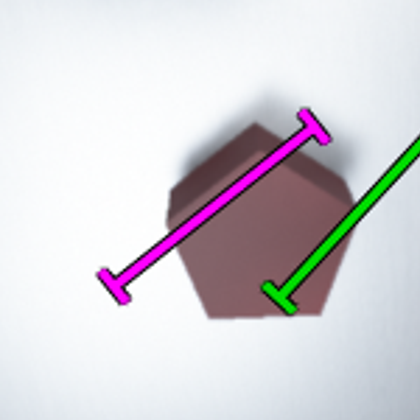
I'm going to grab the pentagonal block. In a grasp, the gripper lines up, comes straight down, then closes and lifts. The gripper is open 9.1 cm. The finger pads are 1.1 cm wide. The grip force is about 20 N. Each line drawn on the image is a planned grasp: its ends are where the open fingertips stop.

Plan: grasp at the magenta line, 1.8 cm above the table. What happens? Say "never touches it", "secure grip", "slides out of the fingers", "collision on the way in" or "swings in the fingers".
secure grip
